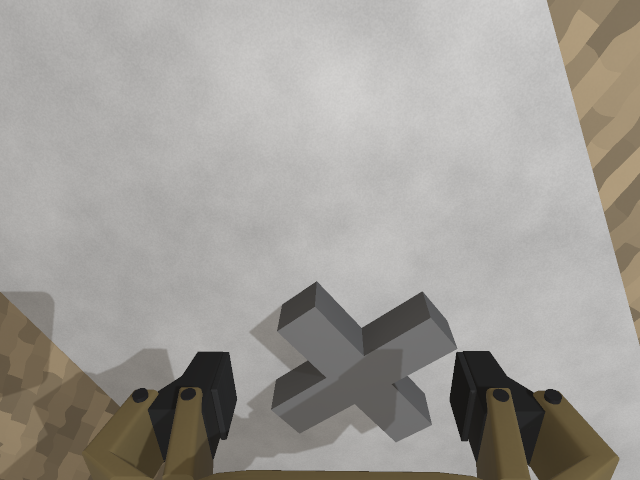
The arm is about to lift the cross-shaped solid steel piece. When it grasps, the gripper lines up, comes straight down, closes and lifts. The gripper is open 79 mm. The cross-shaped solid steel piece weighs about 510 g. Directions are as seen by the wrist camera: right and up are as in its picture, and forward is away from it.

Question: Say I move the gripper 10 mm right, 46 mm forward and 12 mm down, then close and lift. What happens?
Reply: It's held firmly, and lifts cleanly.

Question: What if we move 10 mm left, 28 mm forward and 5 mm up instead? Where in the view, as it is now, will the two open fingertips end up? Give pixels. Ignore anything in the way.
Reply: [222, 342] and [406, 342]

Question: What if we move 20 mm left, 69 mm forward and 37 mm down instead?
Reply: [222, 403] and [373, 404]
